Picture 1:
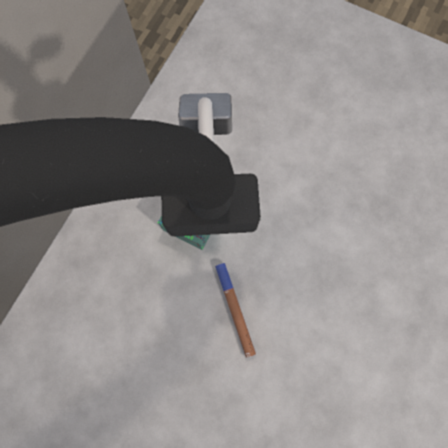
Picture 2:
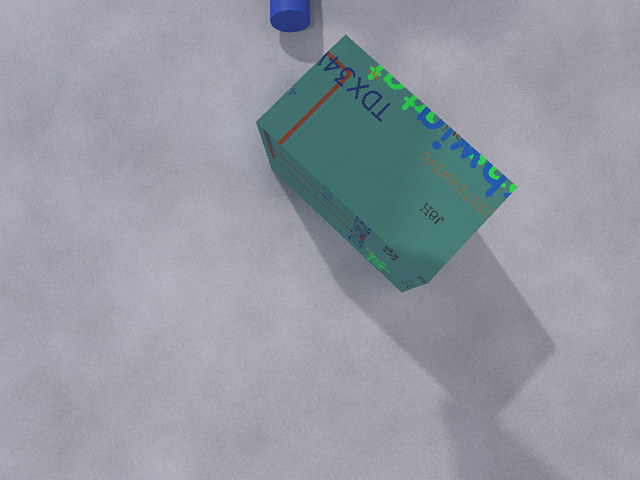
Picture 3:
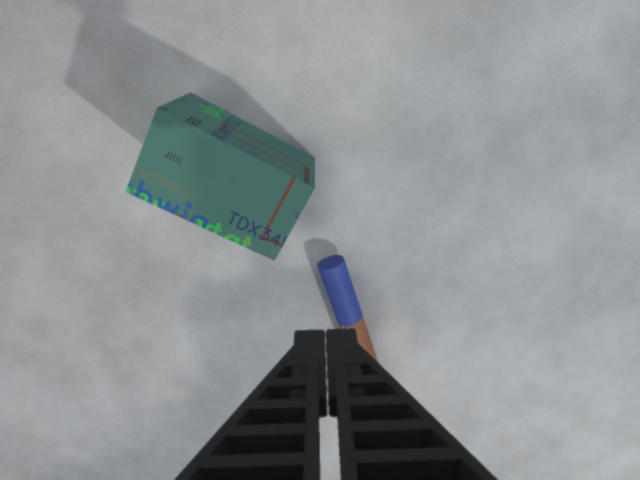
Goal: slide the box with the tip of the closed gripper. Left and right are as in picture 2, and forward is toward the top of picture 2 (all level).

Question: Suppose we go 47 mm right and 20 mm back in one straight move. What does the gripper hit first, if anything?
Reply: Nothing
